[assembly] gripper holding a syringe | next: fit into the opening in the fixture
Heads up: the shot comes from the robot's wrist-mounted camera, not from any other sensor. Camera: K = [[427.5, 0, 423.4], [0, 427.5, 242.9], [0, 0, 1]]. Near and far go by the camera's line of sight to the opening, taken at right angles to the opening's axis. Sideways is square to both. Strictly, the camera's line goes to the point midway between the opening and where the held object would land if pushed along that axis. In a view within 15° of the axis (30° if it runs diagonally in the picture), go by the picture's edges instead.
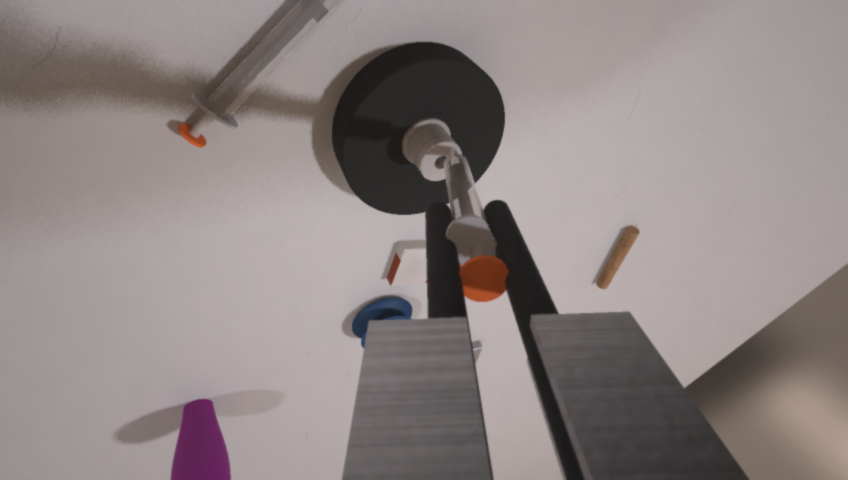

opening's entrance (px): (441, 162)
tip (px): (452, 152)
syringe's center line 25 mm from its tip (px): (456, 169)
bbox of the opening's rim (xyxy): [434, 155, 448, 169]
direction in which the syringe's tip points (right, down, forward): [-0.01, -0.47, 0.88]
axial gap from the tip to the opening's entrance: 1 mm
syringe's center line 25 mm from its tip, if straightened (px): (477, 184)
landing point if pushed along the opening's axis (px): (451, 151)

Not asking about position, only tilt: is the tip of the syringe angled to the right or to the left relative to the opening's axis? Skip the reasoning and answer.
right

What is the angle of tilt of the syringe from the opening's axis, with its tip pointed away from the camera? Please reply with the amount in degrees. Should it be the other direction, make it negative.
27.1

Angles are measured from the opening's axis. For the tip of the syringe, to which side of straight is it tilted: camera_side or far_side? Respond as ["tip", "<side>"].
["tip", "far_side"]

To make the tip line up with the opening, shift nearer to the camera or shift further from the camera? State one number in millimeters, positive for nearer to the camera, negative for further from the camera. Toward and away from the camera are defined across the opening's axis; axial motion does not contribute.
-2

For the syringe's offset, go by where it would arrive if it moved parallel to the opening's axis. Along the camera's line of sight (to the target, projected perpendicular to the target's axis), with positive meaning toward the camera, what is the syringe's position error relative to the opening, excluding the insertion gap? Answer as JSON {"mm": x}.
{"mm": 2}
